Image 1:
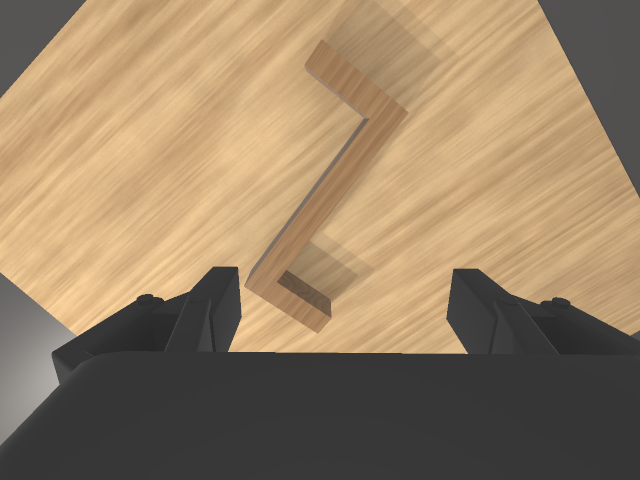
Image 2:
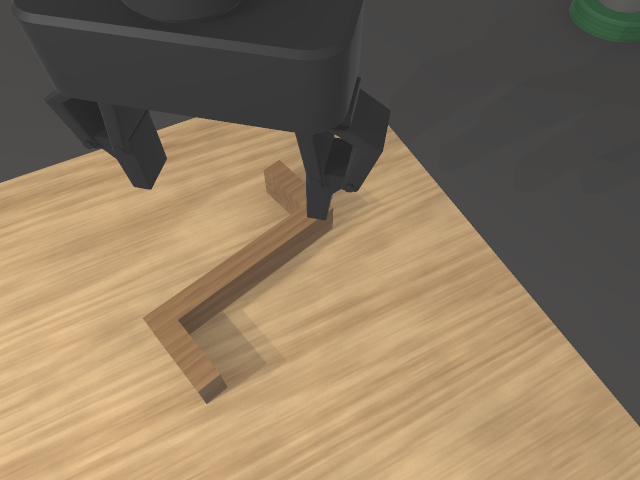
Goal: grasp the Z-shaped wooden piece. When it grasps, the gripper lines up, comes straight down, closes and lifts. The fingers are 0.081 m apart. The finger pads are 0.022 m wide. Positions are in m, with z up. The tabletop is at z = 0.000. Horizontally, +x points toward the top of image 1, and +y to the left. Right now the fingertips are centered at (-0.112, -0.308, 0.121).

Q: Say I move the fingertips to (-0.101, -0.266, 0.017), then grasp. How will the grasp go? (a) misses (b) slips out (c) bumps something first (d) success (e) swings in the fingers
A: c

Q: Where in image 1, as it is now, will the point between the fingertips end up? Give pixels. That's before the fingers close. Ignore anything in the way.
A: (271, 203)

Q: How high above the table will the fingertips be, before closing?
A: 0.017 m
